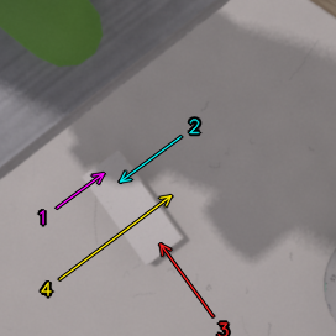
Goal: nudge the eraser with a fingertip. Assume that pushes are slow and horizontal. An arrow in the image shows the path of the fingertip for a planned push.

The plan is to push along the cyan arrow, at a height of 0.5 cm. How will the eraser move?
It slides, and turns counterclockwise by about 25° (seen from above).
